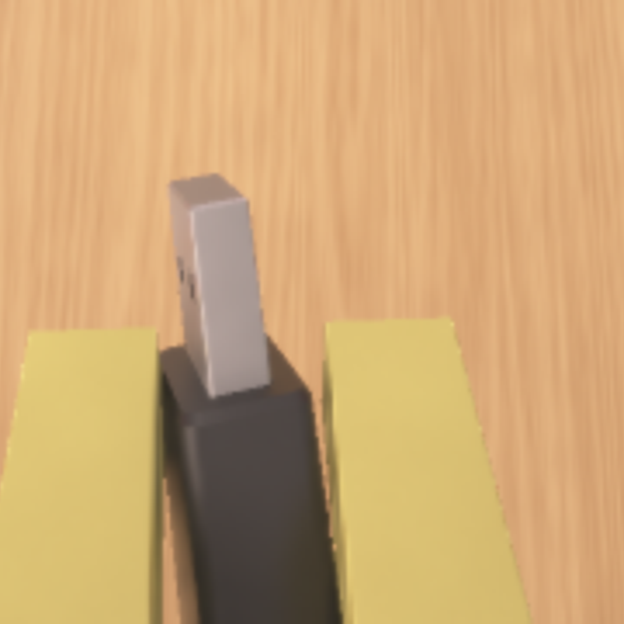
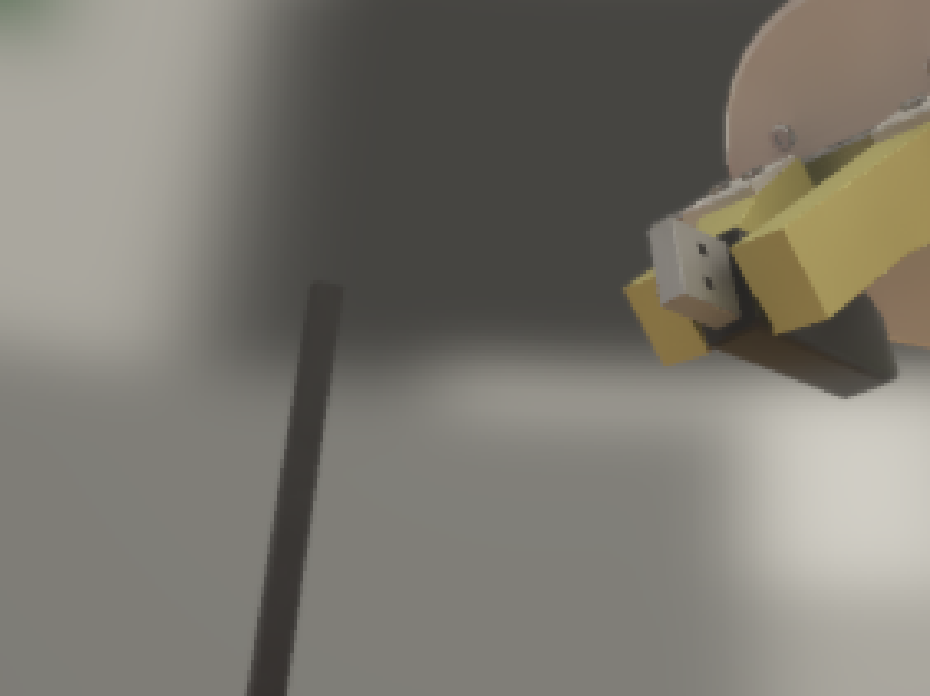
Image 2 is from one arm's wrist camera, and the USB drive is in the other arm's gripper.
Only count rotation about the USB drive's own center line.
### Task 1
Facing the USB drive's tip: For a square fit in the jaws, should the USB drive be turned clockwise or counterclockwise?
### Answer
Clockwise
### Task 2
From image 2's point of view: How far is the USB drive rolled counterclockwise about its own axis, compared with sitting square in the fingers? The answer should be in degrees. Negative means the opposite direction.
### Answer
11
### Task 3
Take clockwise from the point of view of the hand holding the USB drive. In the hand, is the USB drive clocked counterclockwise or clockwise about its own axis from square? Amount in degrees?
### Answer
Clockwise, 11°
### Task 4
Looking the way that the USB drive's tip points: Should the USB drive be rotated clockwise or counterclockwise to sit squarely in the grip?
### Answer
Counterclockwise
